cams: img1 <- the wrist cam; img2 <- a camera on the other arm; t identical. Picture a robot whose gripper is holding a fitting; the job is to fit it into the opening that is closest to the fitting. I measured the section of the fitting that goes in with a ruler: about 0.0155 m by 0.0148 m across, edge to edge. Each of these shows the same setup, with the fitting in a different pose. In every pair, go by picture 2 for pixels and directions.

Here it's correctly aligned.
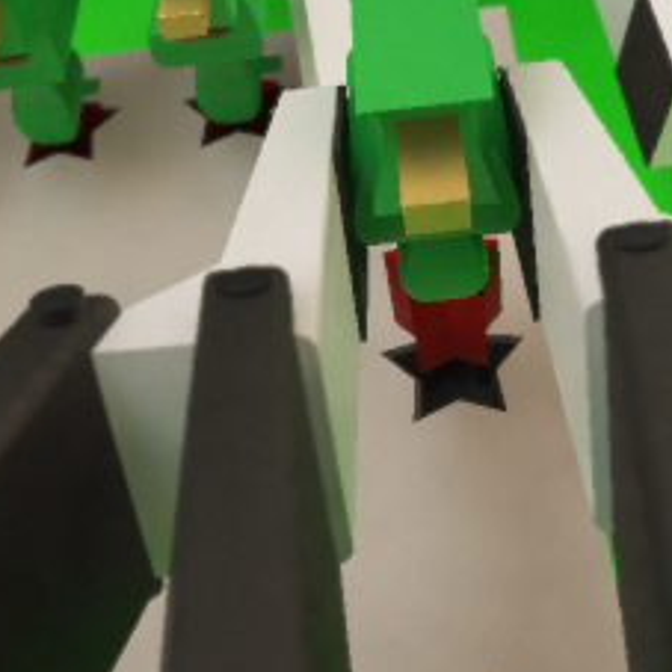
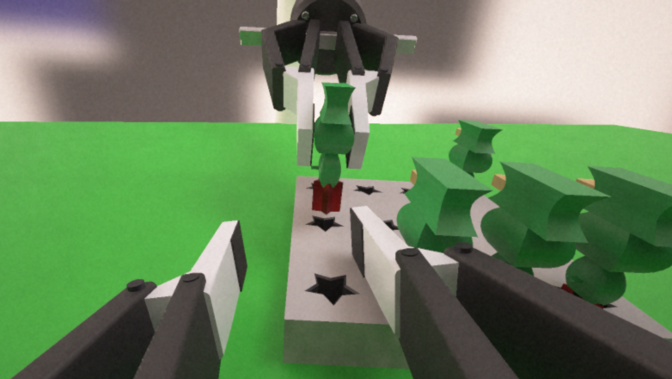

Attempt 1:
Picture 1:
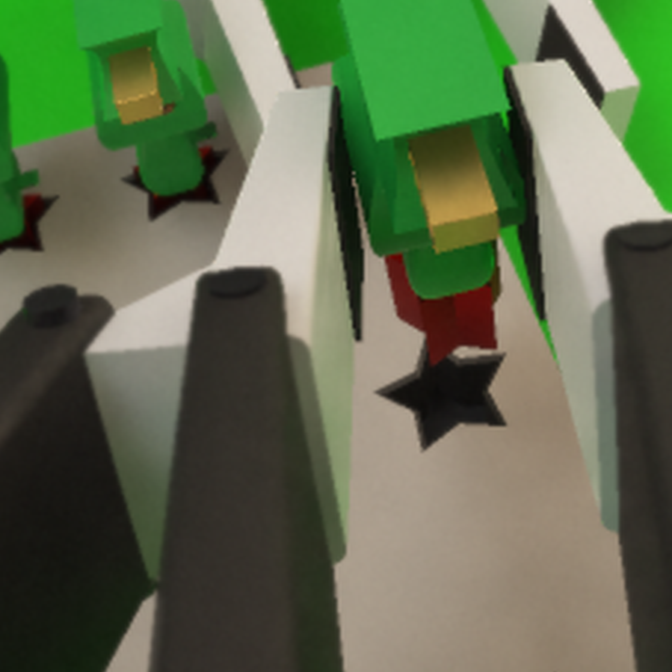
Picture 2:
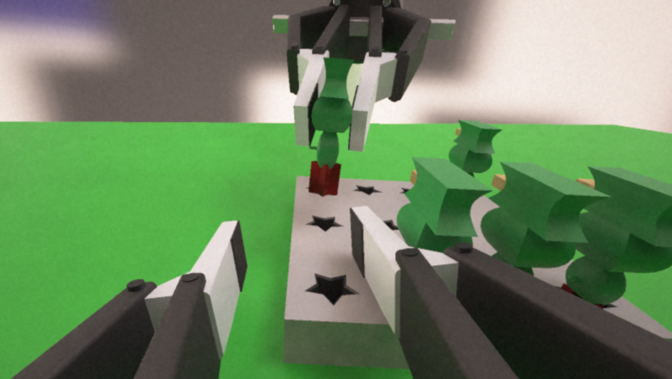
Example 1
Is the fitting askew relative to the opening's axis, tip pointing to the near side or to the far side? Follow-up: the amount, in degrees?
3.2° to the near side
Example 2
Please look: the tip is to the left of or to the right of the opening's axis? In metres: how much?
0.0023 m left
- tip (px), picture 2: [322, 192]
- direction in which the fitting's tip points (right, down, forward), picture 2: [-0.08, 0.91, 0.40]

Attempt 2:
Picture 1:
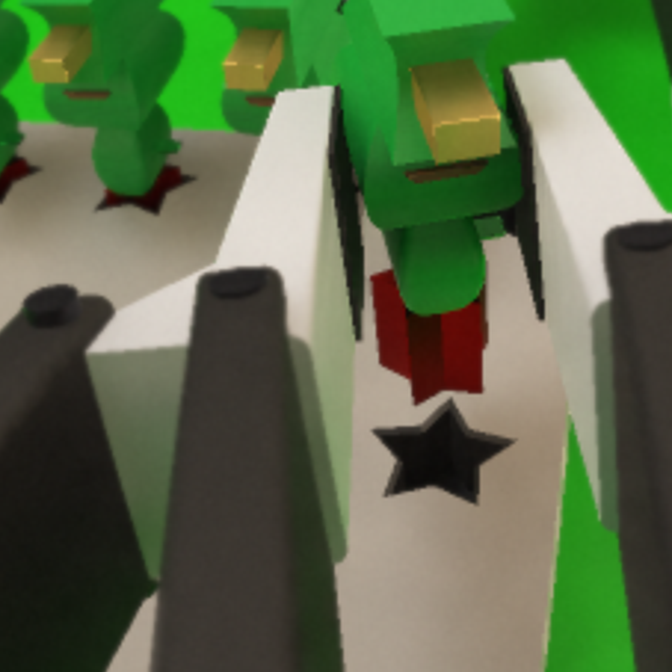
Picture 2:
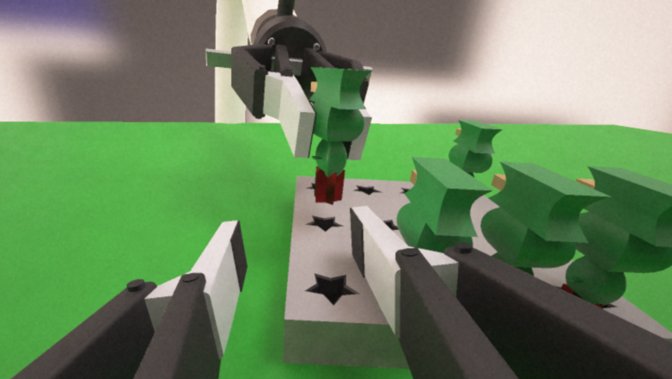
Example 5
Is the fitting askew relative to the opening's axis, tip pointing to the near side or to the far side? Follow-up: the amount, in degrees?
0.0°
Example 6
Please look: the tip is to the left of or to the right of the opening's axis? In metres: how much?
0.0002 m right
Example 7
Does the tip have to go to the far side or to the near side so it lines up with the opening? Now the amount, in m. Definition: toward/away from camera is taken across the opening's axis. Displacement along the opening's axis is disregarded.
0.0026 m to the far side
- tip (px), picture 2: [326, 199]
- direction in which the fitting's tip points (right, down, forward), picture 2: [-0.05, 0.89, 0.45]

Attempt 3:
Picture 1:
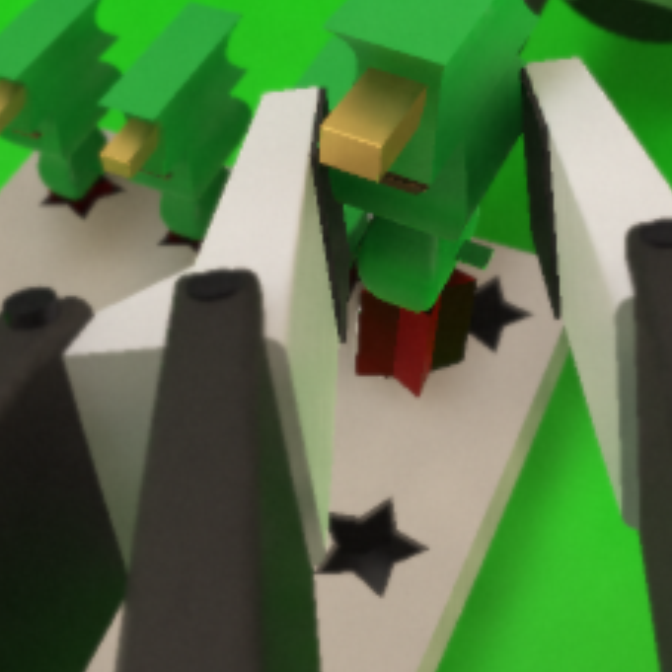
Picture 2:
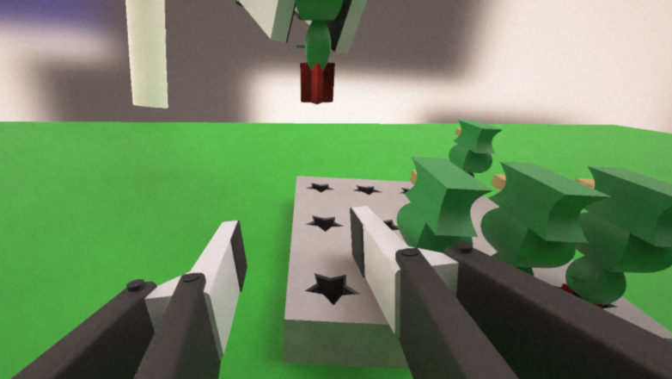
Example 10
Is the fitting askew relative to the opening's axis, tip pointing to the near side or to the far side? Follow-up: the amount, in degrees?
5.7° to the far side
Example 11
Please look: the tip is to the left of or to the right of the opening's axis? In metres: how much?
0.0087 m left
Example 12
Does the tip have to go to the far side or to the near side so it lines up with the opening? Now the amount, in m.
0.0005 m to the near side
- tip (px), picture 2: [316, 101]
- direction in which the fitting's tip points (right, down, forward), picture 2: [0.01, 0.85, 0.53]
